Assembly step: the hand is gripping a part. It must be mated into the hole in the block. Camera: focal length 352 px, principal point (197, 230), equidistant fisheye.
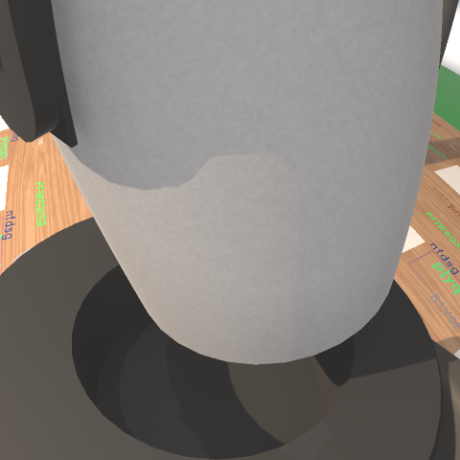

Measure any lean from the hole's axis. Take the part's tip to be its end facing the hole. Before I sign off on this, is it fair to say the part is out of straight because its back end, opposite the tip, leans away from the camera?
No

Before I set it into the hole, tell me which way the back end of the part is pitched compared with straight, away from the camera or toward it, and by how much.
Toward the camera by 7°

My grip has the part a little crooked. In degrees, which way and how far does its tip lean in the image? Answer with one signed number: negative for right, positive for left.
-12°

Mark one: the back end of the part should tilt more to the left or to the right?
right

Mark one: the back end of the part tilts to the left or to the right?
left

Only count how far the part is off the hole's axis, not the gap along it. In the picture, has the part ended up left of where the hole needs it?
No

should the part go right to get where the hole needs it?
no

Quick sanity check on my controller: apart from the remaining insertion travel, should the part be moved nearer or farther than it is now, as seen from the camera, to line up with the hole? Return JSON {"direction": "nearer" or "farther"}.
{"direction": "nearer"}

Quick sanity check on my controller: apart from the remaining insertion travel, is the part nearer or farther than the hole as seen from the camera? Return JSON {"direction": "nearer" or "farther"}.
{"direction": "farther"}

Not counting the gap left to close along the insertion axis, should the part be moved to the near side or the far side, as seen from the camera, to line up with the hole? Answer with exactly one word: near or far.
near
